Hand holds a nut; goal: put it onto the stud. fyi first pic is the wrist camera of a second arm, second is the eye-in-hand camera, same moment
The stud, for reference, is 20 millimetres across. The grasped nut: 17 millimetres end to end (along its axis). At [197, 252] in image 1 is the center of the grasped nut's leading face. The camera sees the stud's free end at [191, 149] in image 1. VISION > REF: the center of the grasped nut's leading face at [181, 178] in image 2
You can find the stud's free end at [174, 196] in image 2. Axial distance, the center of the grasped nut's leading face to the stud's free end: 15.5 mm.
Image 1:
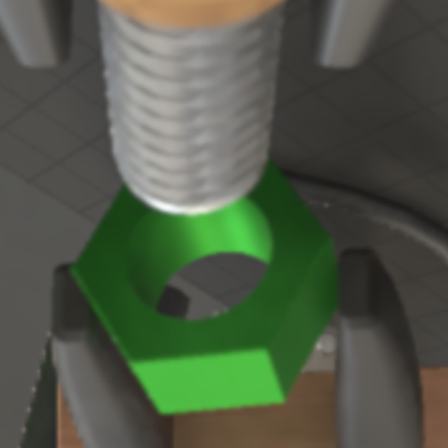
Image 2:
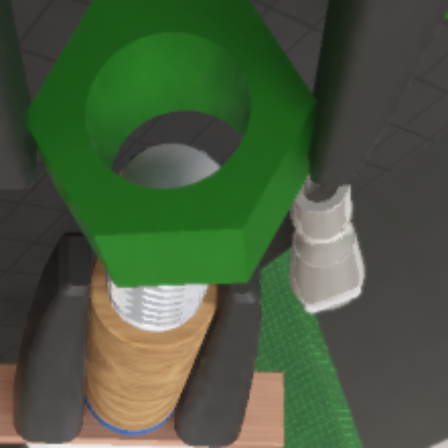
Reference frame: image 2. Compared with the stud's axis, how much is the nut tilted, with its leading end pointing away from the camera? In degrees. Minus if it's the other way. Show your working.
Leading end at [181, 178]
10 mm back along its center line: [173, 140]
If it were straight, that would be at [190, 139]
The difference has a component of 4.0 px closer to the camera
At about 6.99 px/mm, that's 4.0 / 6.99 = 0.6 mm
Its back end leans asin(0.6 / 10) = 3° that way, so its leading end points farther from the camera
Final answer: 3

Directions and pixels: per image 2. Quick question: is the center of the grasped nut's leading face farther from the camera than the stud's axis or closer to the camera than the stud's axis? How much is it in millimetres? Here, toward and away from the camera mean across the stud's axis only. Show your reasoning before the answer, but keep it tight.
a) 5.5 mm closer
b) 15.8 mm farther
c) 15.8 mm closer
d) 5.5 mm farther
Image 2: leading end at [181, 178], stud at [174, 196]
Image 1: leading end at [197, 252], stud at [191, 149]
Let g be the gap along the axis, d the offset away from image 2's camera, and s the offset to the right in image 2
s ≈ 0.4 mm
In image 2 it looks 2.6 mm out along the axis: 0.48 g + 0.88 d = 2.6
In image 1 it looks 13.6 mm out along the axis: 0.59 g - 0.79 d + 0.17 s = 13.6
Solving: g = 15.5 mm, d = -5.5 mm
Final answer: a

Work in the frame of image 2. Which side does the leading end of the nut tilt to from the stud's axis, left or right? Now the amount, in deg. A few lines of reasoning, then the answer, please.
Leading end at [181, 178]
10 mm back along its center line: [173, 140]
If it were straight, that would be at [190, 139]
The difference has a component of 16.2 px left
At about 7.6 px/mm, that's 16.2 / 7.6 = 2.1 mm
Its back end leans asin(2.1 / 10) = 12° that way, so its leading end points right
Final answer: 12 degrees right

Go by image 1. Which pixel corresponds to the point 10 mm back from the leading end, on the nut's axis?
[212, 288]

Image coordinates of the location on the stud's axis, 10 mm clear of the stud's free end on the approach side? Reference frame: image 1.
[191, 194]

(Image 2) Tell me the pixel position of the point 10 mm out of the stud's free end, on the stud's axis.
[182, 163]

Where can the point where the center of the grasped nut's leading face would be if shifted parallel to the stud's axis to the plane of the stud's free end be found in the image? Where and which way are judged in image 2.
[169, 228]

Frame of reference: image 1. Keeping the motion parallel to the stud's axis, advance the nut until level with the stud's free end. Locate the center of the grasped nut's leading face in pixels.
[197, 186]
